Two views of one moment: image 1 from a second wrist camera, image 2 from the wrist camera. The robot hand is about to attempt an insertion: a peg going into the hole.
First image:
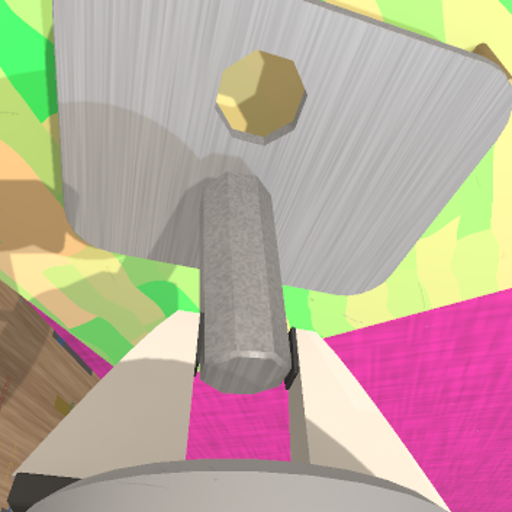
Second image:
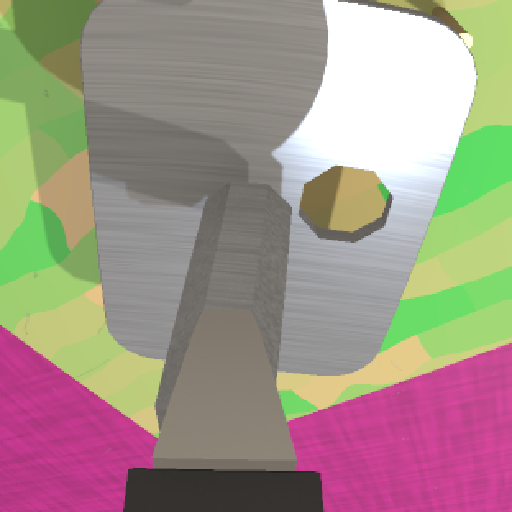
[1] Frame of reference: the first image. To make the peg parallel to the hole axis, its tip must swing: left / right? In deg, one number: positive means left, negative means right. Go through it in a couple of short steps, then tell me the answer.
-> Tip at (234,199)
50 mm back along its center line: (241,316)
If it were straight, that would be at (235,308)
The difference has a component of 5.7 px right
At about 3.45 px/mm, that's 5.7 / 3.45 = 1.7 mm
Its rear end leans asin(1.7 / 50) = 2° that way, so its tip points left
=> -2
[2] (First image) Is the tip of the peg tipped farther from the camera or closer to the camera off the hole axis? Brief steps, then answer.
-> If it were straight, the peg would be seen about 36° from end-on
It's seen about 40° from end-on
Its rear end leans 40 - 36 = 4° farther from the camera, so its tip points closer to the camera
=> Closer
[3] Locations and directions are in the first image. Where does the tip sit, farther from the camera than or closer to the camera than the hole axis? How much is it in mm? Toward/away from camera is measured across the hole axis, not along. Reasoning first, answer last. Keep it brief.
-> The first image: tip at (234,199), hole at (260,101)
The second image: tip at (248,214), hole at (345,205)
Let g be the gap along the axis, d the offset away from the first image's camera, and s the offset to the right in the first image
s ≈ -9.7 mm
In the first image it looks 28.8 mm out along the axis: 0.44 g + 0.9 d + 0.06 s = 28.8
In the second image it looks -1.7 mm out along the axis: 0.57 g - 0.01 d + 0.82 s = -1.7
Solving: g = 11.4 mm, d = 27.1 mm
=> Farther, 27.1 mm
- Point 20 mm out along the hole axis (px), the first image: (263,136)
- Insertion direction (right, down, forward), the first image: [0.00, -0.82, 0.57]
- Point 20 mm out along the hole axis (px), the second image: (351,246)
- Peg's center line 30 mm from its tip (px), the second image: (236,289)
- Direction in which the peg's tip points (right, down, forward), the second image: [0.15, -0.83, 0.54]
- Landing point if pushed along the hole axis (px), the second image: (250,191)
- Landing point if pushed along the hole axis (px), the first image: (234,179)
